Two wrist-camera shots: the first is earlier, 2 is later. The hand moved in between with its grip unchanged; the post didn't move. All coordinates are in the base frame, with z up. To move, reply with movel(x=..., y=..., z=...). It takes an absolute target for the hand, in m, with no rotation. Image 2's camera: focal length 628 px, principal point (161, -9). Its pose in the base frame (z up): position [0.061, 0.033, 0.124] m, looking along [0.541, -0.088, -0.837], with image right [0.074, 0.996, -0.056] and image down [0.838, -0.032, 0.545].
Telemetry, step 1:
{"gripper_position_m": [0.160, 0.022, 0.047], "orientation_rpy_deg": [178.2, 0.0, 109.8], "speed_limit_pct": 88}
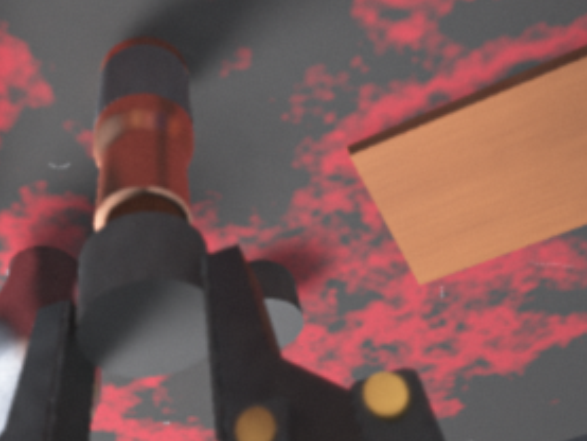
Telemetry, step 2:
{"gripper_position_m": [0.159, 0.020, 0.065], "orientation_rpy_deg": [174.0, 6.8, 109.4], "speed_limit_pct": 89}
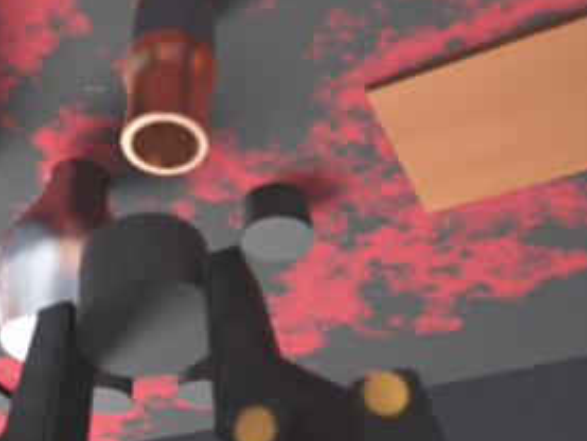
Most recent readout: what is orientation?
[174.0, 6.8, 109.4]
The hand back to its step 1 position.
movel(x=0.160, y=0.022, z=0.047)
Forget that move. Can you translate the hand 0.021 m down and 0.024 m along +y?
movel(x=0.159, y=0.044, z=0.044)
